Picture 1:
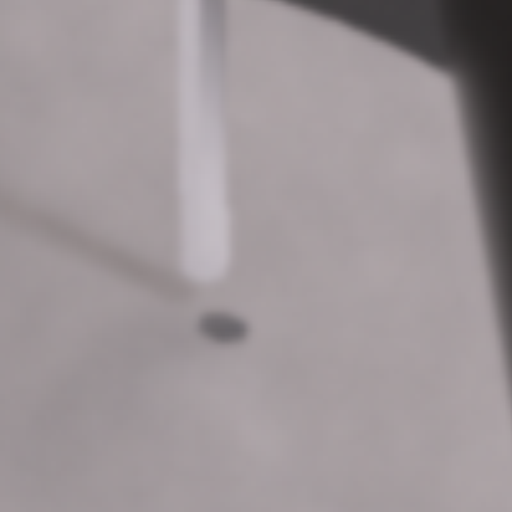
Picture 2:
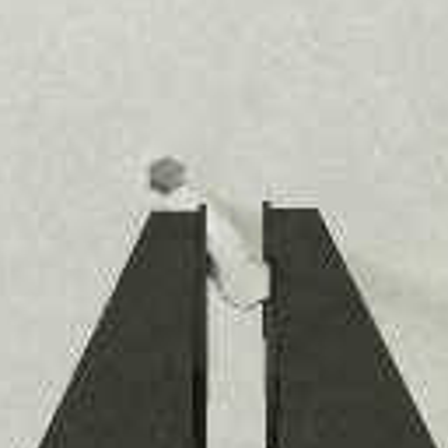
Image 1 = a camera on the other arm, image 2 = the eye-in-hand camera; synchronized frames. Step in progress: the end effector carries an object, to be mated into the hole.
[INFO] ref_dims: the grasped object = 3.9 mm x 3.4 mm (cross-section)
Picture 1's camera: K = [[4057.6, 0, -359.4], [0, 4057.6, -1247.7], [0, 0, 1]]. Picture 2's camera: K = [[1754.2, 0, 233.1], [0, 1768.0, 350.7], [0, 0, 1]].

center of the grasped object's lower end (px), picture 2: x=185, y=203
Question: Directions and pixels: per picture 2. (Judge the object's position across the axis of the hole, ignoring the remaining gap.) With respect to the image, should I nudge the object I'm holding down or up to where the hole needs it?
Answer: up
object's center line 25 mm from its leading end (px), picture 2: x=205, y=229
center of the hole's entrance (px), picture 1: x=222, y=327
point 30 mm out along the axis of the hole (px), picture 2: x=154, y=248
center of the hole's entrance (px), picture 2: x=166, y=176
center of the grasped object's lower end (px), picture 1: x=204, y=268
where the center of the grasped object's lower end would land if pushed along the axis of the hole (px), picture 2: x=186, y=195
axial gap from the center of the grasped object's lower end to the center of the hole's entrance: 0.0035 m
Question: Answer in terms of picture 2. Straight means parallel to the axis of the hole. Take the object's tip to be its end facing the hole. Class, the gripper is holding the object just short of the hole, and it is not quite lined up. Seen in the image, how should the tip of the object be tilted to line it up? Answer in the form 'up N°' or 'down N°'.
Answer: up 8°
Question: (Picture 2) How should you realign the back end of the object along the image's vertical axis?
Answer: Tilt it down
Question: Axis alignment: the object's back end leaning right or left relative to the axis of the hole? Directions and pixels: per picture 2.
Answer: right
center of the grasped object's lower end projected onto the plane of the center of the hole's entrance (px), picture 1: x=199, y=307
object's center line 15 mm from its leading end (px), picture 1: x=202, y=108
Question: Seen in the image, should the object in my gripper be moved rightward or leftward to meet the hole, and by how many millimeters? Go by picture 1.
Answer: Rightward, 2.0 mm
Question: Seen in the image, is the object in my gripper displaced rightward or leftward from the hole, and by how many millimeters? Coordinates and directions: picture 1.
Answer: Leftward, 2.0 mm
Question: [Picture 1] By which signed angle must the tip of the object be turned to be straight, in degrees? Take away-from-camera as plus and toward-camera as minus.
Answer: -7°
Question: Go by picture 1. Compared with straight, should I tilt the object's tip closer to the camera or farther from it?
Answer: Closer to the camera.
